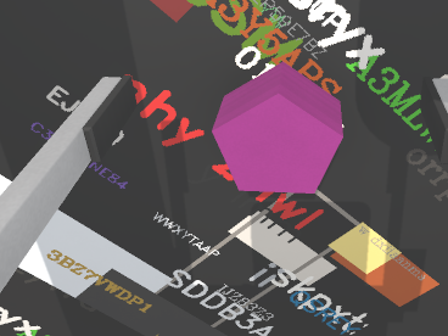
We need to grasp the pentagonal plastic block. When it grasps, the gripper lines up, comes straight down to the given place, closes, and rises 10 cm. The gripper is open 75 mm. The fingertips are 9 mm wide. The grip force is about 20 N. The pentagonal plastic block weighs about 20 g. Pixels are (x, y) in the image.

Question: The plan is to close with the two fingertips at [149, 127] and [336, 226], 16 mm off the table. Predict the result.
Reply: A finger catches its edge, and pushes it aside.
